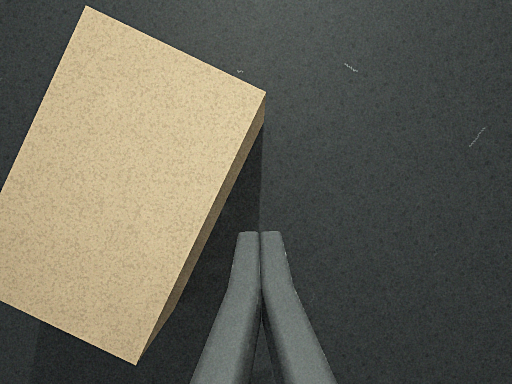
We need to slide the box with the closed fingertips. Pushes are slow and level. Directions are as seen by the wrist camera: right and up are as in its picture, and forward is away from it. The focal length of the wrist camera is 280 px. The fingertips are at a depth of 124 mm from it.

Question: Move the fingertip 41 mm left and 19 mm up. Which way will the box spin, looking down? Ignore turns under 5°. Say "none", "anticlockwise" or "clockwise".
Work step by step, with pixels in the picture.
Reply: The push goes from (260, 250) to (166, 206).
In the picture, it goes mostly left.
The center of mass is at (138, 187). Projected to the push's height, it's at (126, 187).
The push's line passes through the center of mass.
Pushing left, through the center of mass, slides it with almost no turn.
Answer: none

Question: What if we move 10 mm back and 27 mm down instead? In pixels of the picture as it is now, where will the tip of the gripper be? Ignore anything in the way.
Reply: (260, 322)
